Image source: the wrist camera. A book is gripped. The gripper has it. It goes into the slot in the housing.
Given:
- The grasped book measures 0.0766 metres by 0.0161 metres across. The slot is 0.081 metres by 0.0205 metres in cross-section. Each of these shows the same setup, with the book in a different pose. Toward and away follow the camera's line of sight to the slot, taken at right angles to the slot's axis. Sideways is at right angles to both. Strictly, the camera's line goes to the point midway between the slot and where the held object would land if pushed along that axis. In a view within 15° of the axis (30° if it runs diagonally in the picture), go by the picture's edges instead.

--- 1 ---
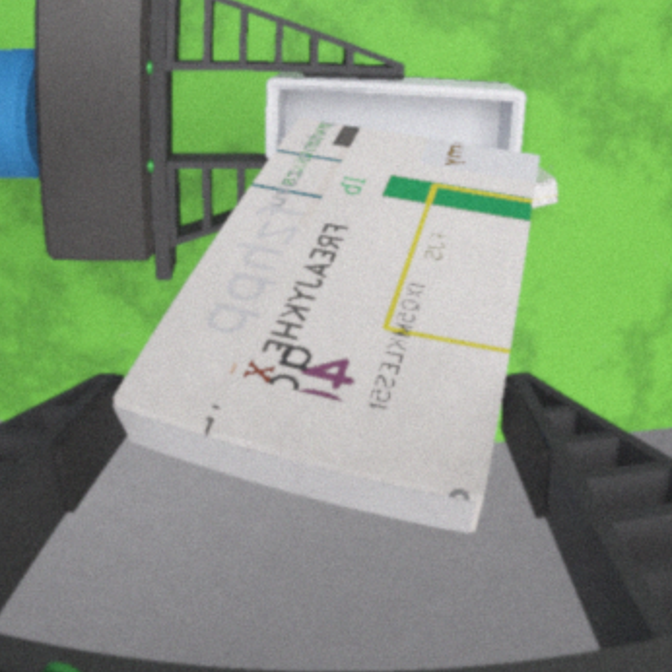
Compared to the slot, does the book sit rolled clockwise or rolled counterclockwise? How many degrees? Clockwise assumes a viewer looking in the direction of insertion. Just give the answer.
Clockwise, 1°

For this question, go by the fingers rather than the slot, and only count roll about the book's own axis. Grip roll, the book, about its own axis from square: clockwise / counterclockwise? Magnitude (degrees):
Clockwise, 1°

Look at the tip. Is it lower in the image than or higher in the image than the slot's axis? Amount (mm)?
Lower, 6.7 mm

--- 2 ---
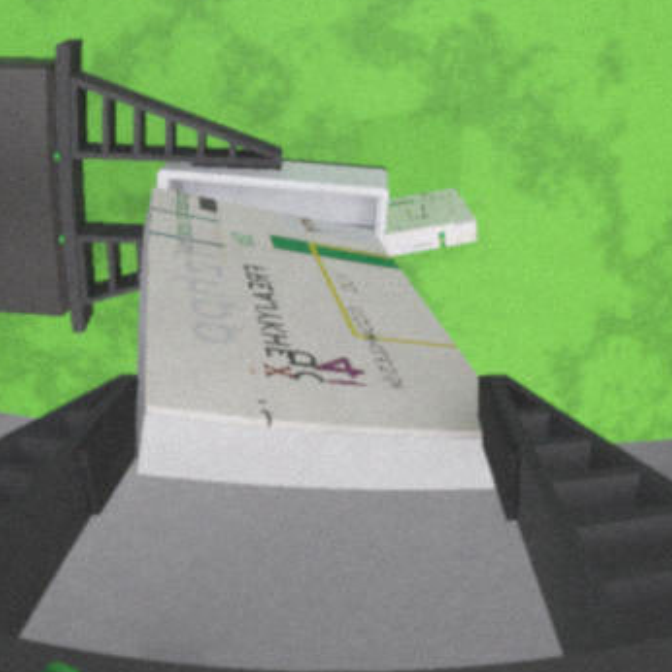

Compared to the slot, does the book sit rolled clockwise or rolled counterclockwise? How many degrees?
Clockwise, 13°

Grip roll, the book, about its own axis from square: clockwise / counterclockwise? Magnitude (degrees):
Clockwise, 19°

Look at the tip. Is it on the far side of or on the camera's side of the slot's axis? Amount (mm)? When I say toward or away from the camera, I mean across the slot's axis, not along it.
Camera's side, 4.8 mm

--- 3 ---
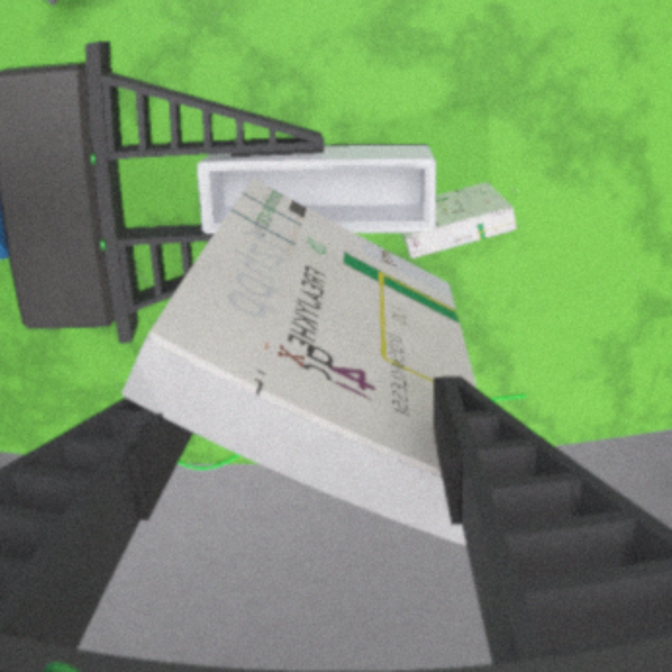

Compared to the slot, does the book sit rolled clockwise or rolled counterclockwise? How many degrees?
Clockwise, 31°

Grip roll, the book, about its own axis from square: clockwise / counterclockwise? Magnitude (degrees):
Clockwise, 31°

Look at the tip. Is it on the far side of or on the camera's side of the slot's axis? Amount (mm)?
Far side, 10.2 mm

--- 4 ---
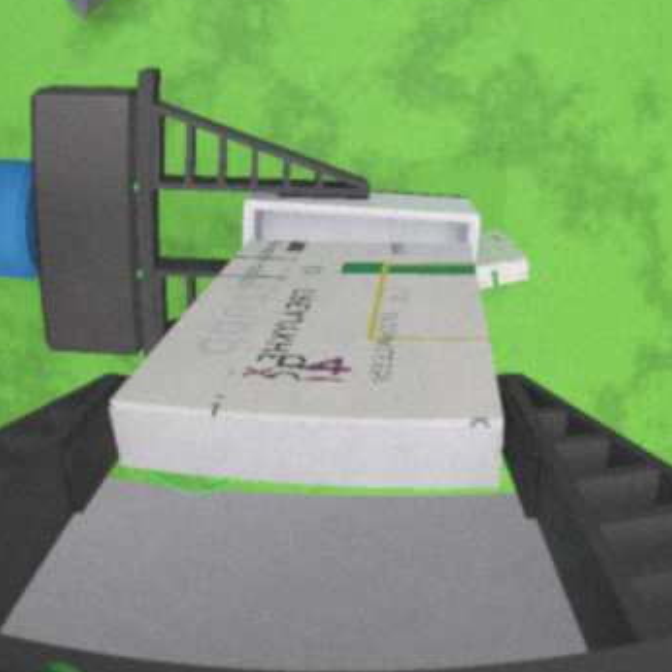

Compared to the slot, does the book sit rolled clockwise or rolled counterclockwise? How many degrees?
Counterclockwise, 5°

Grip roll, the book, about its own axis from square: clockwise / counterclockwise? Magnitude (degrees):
0°

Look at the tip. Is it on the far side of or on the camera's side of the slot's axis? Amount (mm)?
Far side, 0.9 mm

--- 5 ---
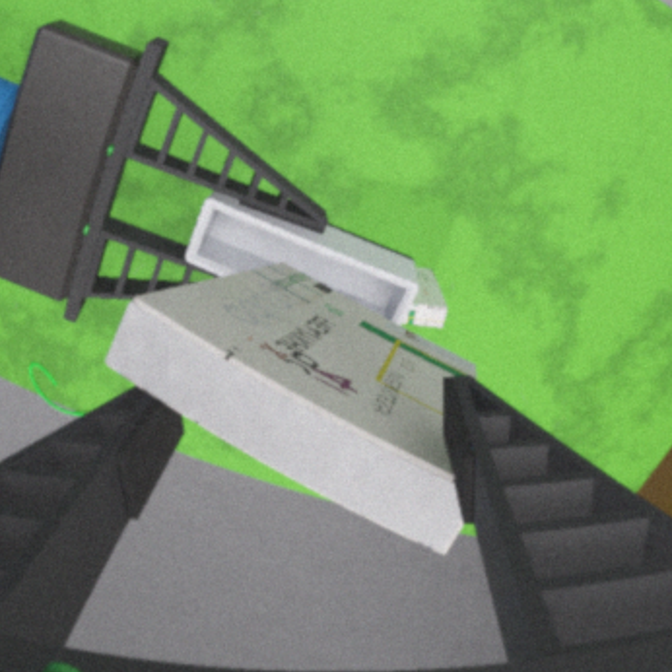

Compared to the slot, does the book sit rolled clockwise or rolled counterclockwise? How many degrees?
Clockwise, 3°

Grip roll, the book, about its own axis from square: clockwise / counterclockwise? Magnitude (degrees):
Clockwise, 28°

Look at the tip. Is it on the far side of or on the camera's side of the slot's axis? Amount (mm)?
Far side, 7.4 mm

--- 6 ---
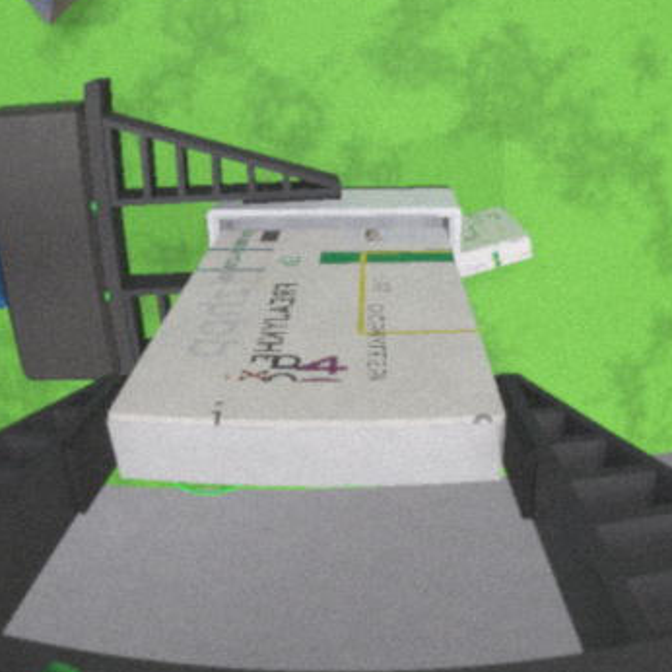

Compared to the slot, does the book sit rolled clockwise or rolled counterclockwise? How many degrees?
0°

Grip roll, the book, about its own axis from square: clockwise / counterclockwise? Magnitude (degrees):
0°

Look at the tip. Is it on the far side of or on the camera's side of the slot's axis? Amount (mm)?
0.0 mm

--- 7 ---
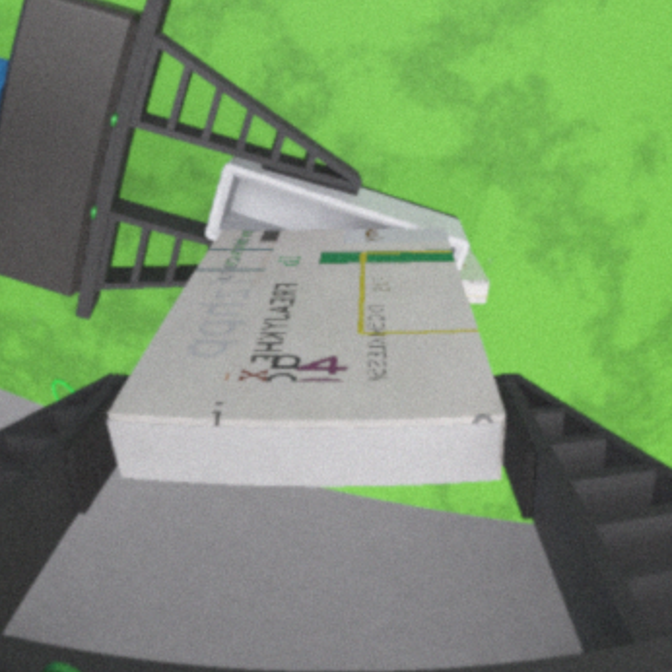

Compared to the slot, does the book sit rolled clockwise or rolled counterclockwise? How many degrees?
Counterclockwise, 19°

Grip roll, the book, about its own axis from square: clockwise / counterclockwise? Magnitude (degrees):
0°

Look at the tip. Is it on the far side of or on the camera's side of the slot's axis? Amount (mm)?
Far side, 3.5 mm

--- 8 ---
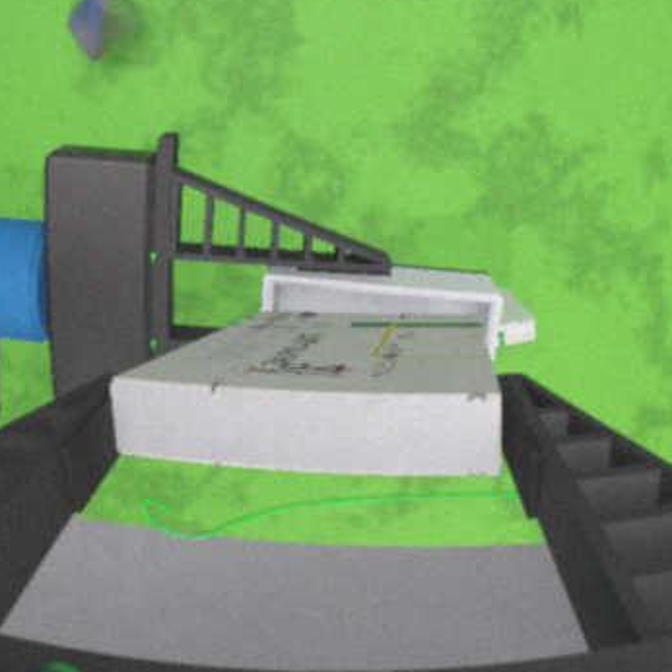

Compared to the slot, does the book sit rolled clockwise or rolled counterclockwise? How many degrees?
Counterclockwise, 7°

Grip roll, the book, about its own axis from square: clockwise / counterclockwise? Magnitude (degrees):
Clockwise, 1°

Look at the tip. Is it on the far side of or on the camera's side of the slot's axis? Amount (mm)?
Far side, 0.6 mm
